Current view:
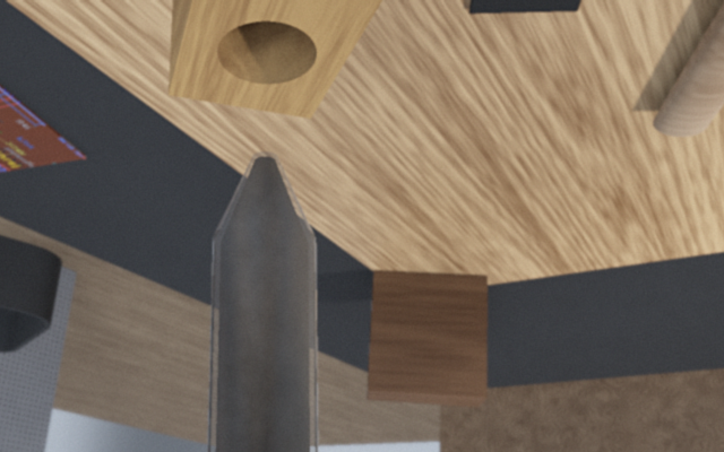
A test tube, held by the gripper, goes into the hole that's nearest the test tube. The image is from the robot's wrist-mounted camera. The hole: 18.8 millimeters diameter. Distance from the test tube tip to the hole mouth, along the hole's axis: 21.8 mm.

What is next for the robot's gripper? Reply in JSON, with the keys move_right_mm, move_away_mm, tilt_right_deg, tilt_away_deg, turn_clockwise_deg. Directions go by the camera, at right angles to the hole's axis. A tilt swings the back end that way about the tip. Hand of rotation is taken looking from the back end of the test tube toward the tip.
{"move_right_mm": 0.2, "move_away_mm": 0.3, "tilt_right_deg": 0, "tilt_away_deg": 0, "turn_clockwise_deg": 0}
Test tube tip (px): [265, 157]
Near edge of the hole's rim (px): [267, 21]
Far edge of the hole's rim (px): [266, 84]
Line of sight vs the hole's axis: 54°
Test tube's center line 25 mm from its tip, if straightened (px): [264, 288]
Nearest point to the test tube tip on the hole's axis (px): [266, 158]
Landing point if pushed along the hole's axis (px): [265, 53]
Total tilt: 0°
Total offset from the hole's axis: 0.4 mm
